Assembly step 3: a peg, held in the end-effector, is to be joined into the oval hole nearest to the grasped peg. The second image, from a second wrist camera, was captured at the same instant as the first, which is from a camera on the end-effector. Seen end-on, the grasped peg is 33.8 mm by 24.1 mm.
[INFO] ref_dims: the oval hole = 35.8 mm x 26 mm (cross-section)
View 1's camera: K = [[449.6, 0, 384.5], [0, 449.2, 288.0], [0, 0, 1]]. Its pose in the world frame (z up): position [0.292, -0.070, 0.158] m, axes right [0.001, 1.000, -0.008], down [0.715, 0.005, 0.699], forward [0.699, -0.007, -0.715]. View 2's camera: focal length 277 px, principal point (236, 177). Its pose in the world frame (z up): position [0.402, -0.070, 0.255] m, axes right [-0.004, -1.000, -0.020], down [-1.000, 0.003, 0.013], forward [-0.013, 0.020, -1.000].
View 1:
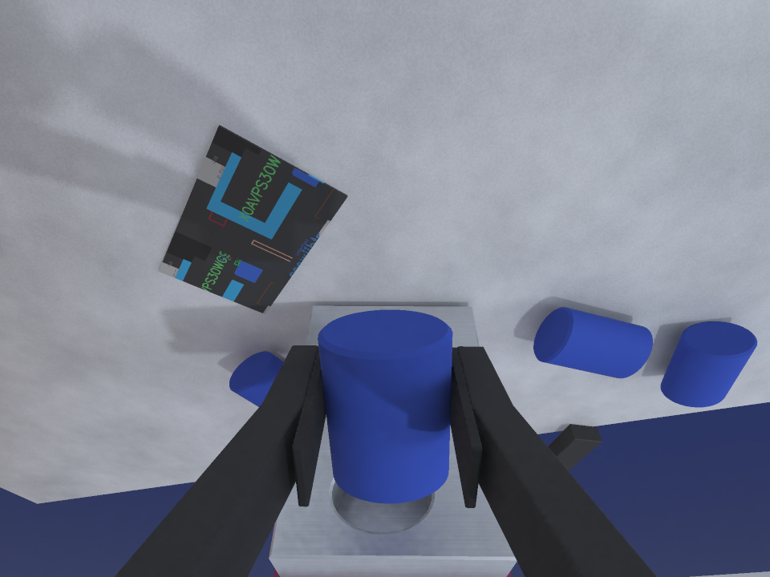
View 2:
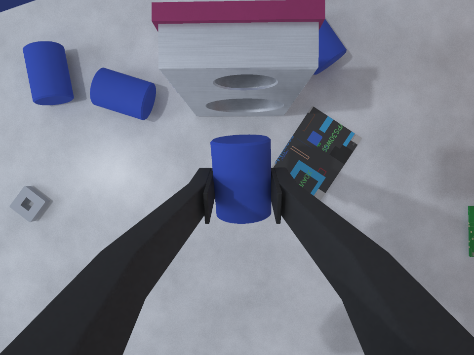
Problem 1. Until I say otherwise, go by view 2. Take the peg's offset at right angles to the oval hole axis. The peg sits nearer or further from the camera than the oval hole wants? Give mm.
Nearer, 7.3 mm.

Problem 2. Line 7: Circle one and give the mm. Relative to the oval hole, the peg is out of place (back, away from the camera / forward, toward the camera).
Forward, toward the camera, 7.3 mm

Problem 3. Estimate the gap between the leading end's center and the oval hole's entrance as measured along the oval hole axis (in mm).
33.2 mm

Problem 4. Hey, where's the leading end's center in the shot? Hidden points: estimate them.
(240, 138)

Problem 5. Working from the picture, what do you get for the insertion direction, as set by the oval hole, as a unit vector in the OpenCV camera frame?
[0.00, -1.00, -0.01]

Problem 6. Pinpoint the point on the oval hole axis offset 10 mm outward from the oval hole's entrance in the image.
(245, 100)

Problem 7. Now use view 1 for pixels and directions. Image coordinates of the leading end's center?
(390, 471)

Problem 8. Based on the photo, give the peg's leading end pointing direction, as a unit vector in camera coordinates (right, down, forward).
[0.04, 0.91, 0.41]

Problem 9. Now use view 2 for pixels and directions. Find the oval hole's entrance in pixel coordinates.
(245, 83)

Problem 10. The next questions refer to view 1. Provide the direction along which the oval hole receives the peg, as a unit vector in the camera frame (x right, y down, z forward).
[0.00, 0.72, 0.70]

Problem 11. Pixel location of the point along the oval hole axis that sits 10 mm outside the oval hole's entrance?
(381, 480)

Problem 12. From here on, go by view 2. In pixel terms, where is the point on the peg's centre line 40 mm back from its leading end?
(243, 203)

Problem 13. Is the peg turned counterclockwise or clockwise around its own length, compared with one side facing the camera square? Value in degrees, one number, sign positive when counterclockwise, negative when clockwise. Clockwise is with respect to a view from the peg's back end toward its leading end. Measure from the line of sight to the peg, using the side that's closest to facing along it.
1

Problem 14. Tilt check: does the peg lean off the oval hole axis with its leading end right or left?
Left

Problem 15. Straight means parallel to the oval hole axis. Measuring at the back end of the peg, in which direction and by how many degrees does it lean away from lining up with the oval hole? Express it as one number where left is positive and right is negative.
-2°

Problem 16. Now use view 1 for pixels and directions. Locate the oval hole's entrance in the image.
(381, 491)

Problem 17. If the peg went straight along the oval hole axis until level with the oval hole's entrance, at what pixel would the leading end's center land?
(390, 513)

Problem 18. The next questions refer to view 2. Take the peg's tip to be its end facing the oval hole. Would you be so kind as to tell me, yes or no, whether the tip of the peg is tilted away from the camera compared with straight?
No

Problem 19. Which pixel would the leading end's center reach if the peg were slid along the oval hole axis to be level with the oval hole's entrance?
(240, 78)

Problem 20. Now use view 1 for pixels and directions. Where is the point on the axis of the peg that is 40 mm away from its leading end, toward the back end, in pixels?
(385, 355)

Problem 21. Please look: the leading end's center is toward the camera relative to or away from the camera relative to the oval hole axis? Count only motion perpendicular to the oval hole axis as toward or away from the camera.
Toward

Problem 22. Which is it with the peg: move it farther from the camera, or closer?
Move it farther from the camera, 7.3 mm.
